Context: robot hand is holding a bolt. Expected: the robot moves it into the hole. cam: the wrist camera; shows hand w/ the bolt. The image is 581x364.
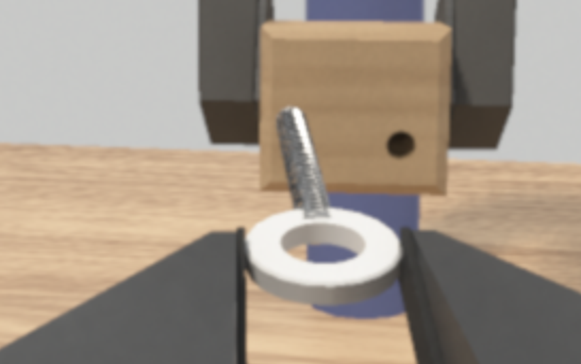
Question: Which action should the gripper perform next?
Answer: Tilt the bolt's back end 7.9° to the left and 16.0° toward the top of the picture, pivoting on its tip. Move the bolt 15.2 mm to the right and 7.5 mm toward the bottom of the picture. Then slide it straight in.

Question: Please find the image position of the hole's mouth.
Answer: [401, 145]

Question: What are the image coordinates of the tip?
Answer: [290, 120]

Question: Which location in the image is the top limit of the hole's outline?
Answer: [401, 131]

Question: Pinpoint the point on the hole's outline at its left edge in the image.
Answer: [386, 145]

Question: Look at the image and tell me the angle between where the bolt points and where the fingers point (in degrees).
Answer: 4.4

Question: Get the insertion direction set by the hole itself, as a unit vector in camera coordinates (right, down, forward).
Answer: [0.08, -0.10, 0.99]

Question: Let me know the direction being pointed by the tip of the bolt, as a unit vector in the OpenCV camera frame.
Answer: [-0.06, -0.37, 0.93]

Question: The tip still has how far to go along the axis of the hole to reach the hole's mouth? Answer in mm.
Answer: Hard to tell from nearly end-on: probably 20 to 39 mm. A side view would help.

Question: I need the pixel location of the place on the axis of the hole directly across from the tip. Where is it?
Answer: [412, 181]

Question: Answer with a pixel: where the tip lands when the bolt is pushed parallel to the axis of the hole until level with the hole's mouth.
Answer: [300, 95]
